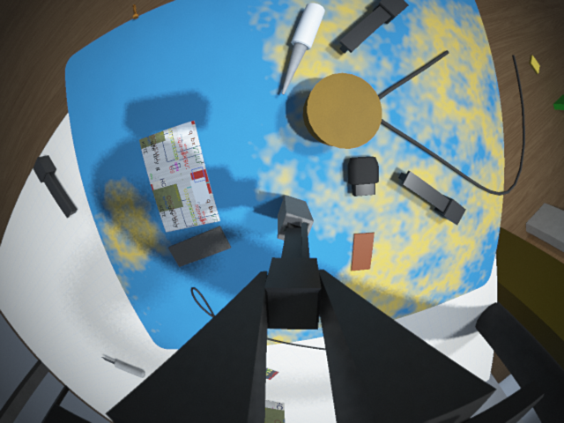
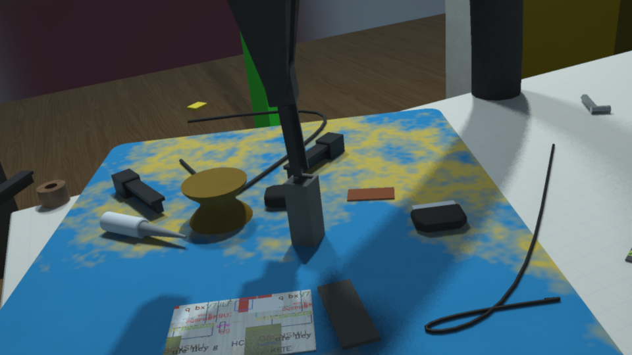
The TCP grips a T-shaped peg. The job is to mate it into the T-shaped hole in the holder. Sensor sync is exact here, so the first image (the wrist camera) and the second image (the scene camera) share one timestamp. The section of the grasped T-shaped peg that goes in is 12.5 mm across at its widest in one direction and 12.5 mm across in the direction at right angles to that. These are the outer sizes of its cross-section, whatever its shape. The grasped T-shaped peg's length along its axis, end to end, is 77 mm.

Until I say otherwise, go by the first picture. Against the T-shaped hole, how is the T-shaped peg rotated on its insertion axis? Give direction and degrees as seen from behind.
Anticlockwise 20°

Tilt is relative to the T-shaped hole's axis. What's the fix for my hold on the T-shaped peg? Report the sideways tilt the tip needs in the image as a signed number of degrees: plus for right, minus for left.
-4°

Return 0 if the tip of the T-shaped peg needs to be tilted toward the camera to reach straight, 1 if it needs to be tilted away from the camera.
0
